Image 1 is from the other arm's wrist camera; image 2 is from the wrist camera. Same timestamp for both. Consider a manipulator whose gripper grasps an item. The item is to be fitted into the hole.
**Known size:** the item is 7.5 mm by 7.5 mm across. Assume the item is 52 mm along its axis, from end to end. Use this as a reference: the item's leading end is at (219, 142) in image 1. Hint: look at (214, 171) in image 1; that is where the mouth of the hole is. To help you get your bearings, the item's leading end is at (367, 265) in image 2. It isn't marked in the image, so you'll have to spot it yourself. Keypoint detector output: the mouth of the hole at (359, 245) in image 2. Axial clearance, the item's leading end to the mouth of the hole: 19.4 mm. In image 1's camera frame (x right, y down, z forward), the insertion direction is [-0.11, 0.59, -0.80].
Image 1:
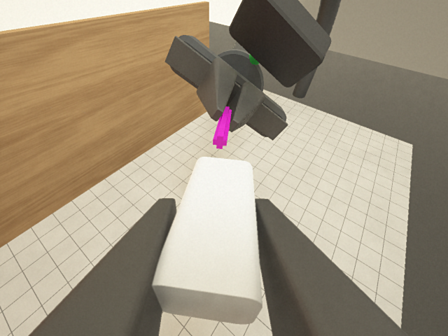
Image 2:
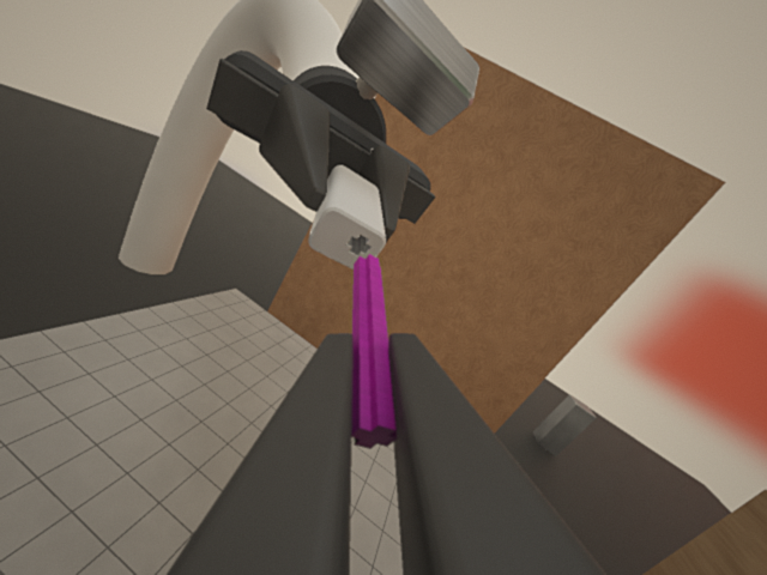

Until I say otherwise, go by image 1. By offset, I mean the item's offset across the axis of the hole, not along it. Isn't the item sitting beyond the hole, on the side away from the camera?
No

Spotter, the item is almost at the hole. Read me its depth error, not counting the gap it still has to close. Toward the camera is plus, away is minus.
+4.8 mm

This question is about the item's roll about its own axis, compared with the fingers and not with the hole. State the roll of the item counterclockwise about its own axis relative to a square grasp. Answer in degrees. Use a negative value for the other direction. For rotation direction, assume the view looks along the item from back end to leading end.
-31
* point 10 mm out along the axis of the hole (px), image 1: (217, 159)
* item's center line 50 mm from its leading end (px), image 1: (226, 112)
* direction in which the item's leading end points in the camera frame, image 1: [-0.11, 0.59, -0.80]
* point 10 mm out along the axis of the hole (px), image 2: (359, 260)
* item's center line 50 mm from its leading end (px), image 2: (373, 425)
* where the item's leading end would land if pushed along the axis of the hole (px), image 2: (366, 235)
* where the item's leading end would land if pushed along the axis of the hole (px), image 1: (215, 162)

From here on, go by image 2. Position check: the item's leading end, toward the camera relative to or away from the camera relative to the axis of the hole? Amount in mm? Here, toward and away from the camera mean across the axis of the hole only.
toward, 4.1 mm

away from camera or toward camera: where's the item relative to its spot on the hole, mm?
toward camera, 4.1 mm
